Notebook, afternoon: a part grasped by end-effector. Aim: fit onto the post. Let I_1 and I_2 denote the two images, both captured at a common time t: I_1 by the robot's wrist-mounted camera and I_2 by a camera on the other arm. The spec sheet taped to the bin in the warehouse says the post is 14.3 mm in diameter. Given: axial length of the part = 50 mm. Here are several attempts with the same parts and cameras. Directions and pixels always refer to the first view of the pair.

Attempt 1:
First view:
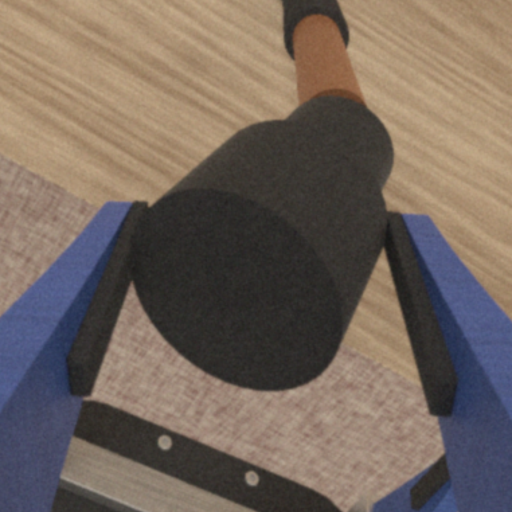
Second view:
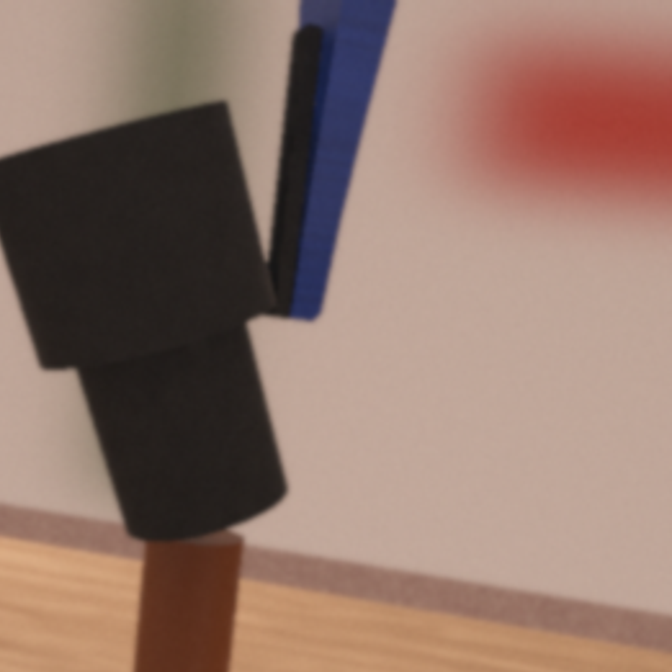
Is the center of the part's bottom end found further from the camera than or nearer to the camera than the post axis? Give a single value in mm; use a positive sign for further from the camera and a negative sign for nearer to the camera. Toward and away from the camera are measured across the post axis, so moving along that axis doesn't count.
4.4

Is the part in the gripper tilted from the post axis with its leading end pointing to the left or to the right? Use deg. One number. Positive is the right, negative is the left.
21.3
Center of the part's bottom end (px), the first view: (336, 149)
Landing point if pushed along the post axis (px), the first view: (334, 141)

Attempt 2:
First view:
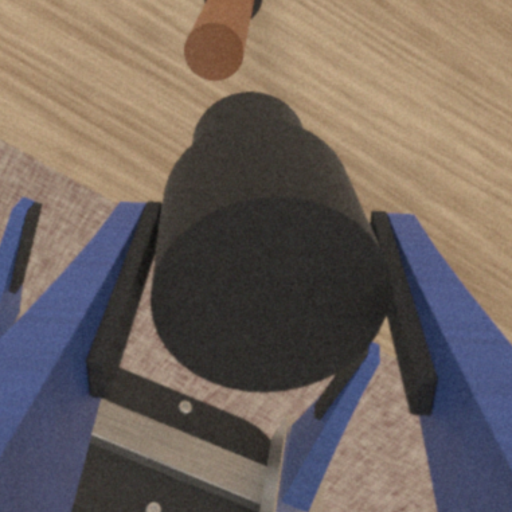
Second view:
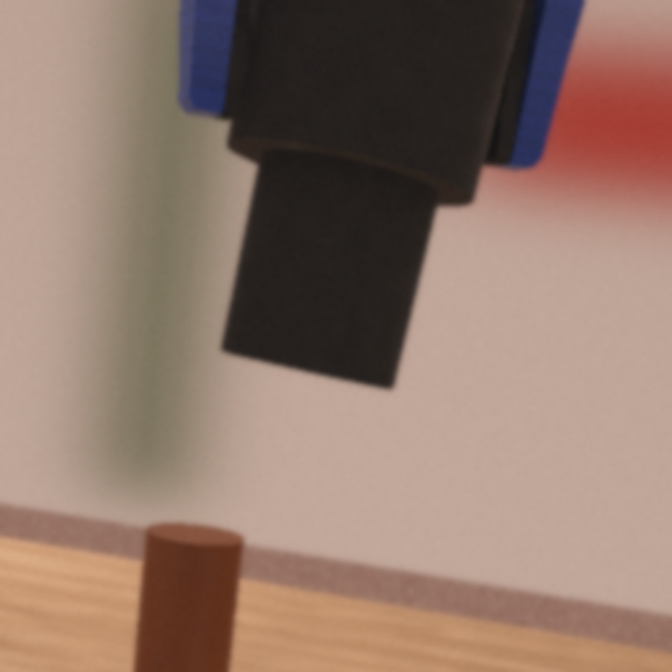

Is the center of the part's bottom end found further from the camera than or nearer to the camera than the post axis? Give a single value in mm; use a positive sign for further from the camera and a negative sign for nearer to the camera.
10.0

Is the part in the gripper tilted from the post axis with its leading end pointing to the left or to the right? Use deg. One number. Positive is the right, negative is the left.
-5.9
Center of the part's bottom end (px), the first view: (249, 144)
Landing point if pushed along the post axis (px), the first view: (253, 101)

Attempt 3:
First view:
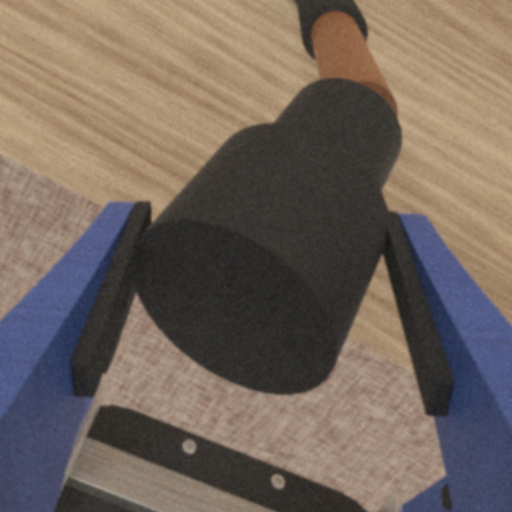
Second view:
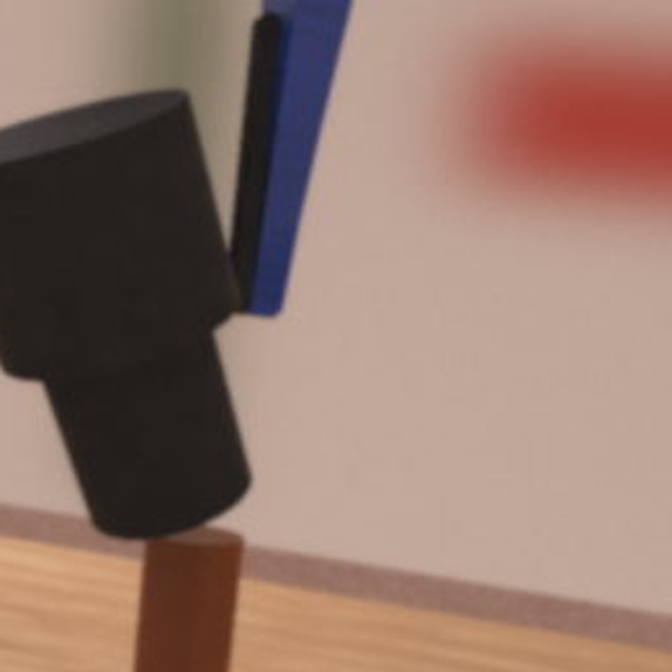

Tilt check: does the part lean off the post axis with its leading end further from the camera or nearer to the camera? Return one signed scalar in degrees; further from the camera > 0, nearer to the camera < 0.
-2.7

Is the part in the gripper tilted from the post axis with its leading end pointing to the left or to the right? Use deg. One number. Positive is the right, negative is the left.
26.0
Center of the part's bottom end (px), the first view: (343, 130)
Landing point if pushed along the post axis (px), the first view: (341, 120)
